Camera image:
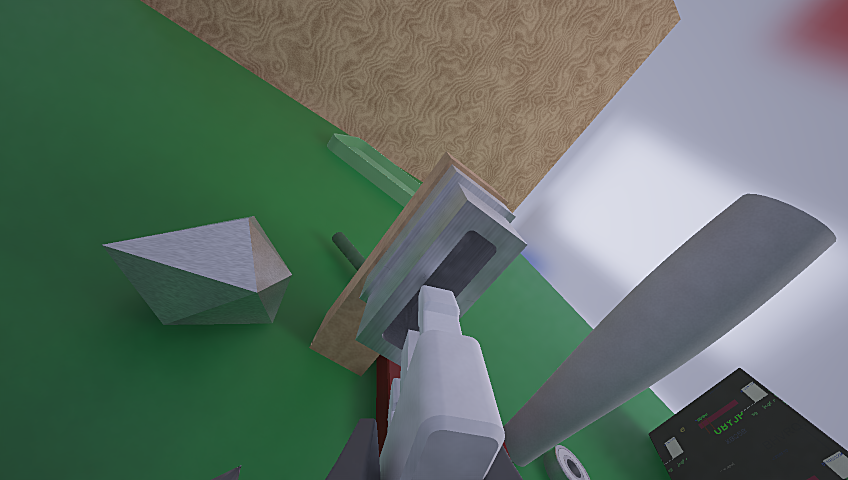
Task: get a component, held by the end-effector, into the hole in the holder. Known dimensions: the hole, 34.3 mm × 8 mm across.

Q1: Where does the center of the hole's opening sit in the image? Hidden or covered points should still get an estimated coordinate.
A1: (436, 295)
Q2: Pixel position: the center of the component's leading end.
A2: (420, 342)
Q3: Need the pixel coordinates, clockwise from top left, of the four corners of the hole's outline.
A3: (470, 227), (499, 248), (406, 353), (379, 336)
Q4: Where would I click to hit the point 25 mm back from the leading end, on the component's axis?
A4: (423, 448)
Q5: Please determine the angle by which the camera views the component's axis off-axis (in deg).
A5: 40°
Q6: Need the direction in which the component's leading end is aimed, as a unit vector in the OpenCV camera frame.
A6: [-0.03, -0.37, 0.93]
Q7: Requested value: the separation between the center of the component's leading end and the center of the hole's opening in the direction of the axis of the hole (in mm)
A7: 2.2 mm
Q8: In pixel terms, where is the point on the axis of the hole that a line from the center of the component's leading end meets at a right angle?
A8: (436, 300)
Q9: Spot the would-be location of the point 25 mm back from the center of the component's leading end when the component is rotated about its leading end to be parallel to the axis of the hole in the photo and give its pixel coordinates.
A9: (418, 445)
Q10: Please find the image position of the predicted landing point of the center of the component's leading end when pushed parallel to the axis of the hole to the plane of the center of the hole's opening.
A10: (420, 336)
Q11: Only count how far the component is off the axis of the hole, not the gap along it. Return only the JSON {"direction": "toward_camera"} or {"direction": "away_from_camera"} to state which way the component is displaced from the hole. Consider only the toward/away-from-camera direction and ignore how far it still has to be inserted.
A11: {"direction": "away_from_camera"}
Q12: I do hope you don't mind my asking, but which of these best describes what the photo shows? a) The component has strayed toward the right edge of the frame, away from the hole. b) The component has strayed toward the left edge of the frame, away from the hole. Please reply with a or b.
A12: b
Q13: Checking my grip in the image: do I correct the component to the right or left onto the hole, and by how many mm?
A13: Right, 3.9 mm
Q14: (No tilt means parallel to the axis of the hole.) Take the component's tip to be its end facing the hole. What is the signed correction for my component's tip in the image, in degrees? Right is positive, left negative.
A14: 2°
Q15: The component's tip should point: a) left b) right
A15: b
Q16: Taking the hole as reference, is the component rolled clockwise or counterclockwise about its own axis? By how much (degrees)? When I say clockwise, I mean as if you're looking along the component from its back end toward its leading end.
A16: Counterclockwise, 21°
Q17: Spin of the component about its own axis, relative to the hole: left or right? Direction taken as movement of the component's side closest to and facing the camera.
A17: Left
